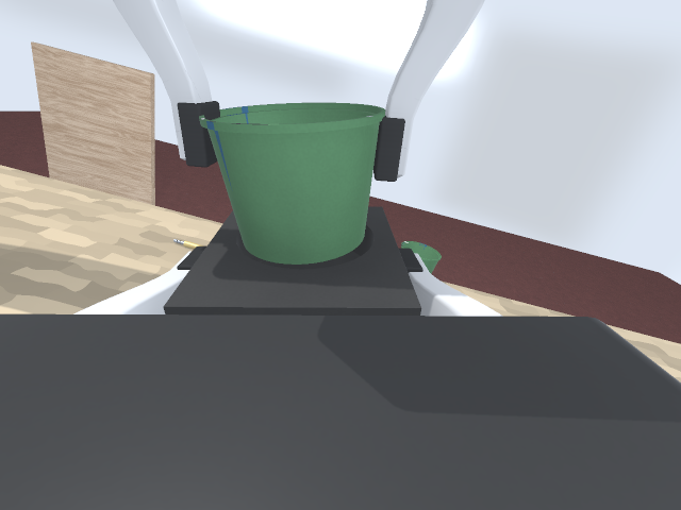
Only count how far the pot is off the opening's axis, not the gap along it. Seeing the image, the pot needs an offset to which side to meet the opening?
The right

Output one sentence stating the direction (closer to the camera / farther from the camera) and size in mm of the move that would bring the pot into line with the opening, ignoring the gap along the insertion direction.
Move it 6.2 mm farther from the camera.

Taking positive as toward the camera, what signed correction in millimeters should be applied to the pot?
-6.2 mm

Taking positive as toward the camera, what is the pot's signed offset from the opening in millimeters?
+6.2 mm

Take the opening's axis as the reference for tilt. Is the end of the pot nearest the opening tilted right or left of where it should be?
right

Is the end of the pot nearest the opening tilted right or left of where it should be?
right
